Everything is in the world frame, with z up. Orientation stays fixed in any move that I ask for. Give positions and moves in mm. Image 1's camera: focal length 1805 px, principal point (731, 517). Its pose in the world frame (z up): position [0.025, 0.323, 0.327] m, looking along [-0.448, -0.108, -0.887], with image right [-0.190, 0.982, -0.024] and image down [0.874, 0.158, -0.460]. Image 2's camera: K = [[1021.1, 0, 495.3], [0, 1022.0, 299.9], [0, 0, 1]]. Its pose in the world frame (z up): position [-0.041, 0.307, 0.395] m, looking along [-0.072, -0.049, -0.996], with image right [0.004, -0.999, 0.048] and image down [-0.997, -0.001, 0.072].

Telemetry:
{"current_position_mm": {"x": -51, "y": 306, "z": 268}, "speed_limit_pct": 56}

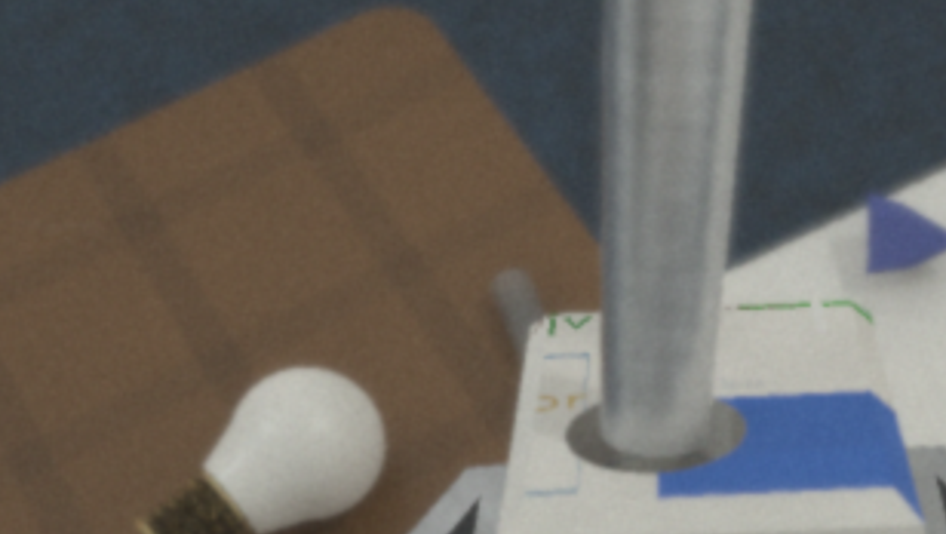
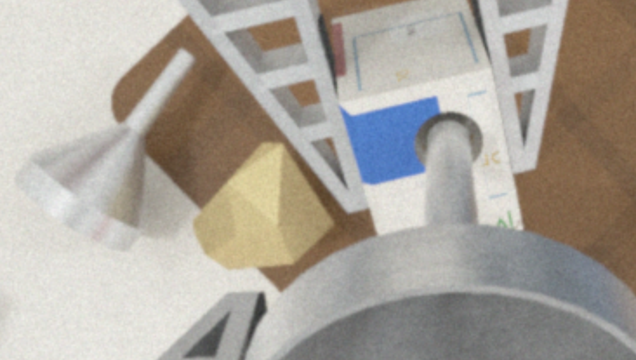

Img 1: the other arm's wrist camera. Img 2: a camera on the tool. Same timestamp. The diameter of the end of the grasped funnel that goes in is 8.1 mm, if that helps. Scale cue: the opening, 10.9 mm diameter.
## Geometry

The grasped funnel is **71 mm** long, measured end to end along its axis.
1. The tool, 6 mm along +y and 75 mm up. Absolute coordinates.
{"x": -51, "y": 312, "z": 343}
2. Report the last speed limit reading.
56%
